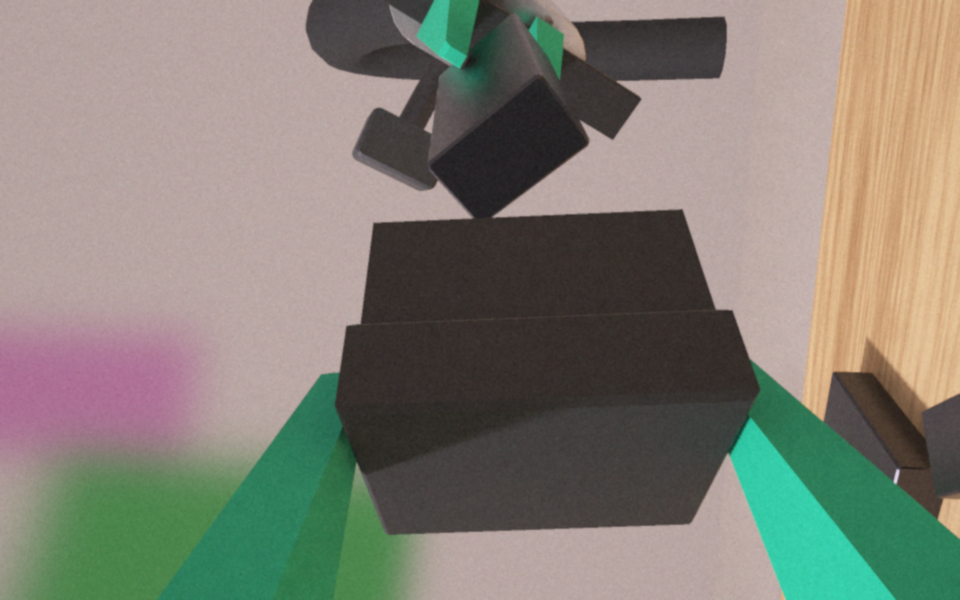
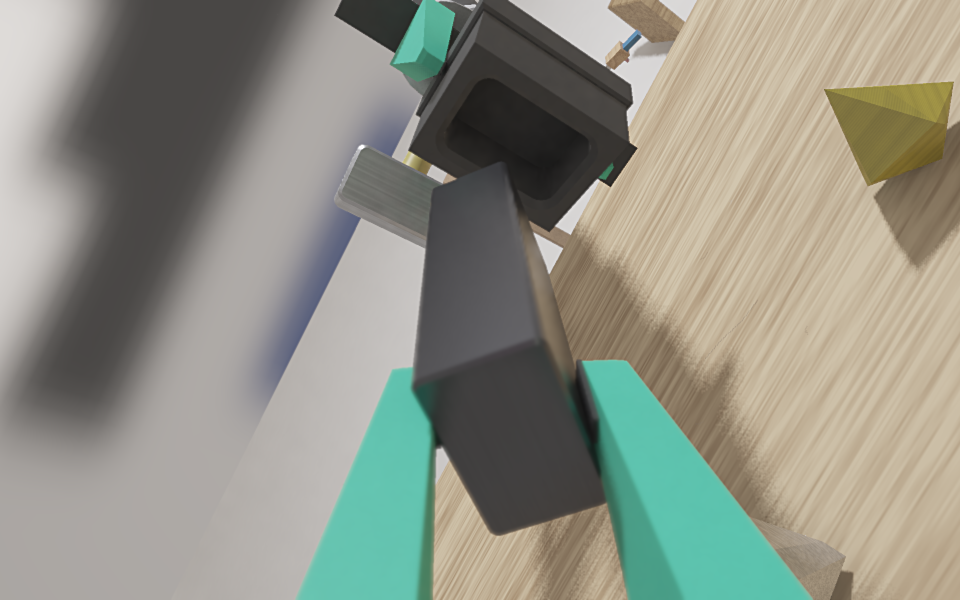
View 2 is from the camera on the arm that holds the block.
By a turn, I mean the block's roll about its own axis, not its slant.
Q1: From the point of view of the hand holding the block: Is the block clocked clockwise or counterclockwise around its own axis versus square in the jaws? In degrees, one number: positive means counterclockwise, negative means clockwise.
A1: 21

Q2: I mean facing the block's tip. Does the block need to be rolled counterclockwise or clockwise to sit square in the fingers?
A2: counterclockwise

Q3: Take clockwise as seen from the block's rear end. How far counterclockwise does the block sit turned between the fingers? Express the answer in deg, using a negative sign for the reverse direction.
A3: 21
